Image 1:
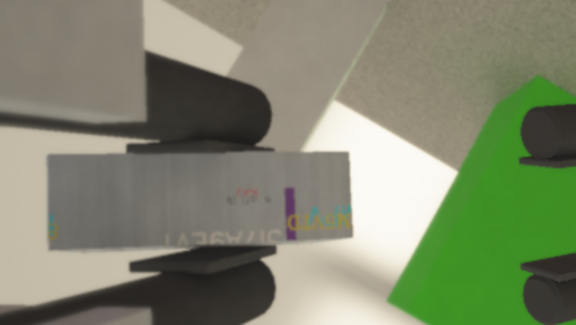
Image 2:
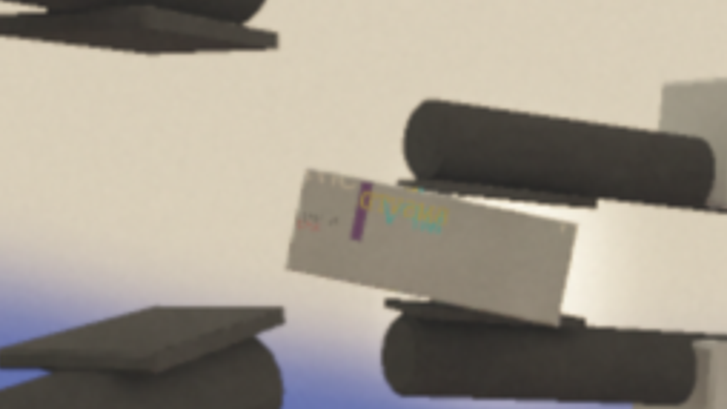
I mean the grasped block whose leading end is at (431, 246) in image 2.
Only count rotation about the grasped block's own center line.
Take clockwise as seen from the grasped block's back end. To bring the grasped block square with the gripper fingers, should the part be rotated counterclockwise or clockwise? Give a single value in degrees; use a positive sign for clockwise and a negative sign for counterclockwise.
6

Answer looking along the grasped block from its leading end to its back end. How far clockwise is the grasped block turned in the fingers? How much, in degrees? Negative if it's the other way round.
6

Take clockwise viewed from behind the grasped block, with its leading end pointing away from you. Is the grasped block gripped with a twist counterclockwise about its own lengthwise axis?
yes
